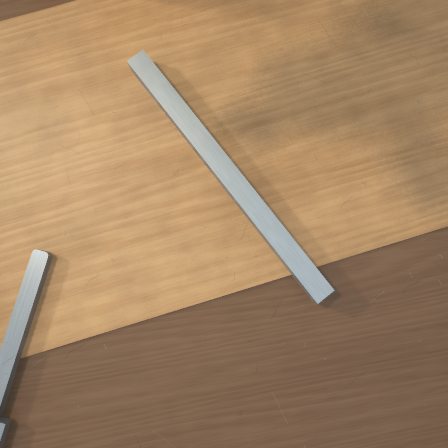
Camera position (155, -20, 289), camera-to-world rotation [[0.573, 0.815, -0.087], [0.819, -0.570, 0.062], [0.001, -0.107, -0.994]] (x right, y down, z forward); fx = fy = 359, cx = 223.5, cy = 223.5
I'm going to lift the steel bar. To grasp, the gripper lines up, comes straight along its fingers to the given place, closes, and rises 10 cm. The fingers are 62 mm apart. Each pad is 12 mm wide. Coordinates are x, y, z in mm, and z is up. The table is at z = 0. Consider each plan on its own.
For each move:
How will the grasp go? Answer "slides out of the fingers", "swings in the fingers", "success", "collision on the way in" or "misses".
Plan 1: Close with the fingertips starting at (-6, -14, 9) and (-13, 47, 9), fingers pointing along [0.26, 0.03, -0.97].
swings in the fingers
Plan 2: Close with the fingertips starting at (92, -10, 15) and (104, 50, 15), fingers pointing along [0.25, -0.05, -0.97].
slides out of the fingers
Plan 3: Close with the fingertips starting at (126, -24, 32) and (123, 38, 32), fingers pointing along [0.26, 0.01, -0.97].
misses
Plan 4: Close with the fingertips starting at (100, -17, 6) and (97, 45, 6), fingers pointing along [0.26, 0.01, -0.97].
success
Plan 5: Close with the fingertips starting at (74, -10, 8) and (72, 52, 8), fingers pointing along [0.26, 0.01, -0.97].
success
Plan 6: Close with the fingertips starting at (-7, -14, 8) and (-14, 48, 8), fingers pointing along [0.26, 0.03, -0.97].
swings in the fingers
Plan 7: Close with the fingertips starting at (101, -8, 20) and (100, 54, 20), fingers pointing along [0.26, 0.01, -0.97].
misses
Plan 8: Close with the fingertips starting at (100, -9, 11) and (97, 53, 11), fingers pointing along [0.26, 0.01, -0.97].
success
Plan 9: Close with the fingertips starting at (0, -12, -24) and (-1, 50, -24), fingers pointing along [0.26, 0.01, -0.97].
collision on the way in
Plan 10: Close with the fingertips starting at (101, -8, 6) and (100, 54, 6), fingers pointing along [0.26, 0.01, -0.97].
success
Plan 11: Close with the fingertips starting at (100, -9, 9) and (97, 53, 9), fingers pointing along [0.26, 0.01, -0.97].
success
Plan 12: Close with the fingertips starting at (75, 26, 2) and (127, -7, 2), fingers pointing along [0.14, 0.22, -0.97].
collision on the way in
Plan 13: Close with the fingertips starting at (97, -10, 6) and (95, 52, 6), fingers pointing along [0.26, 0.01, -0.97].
success
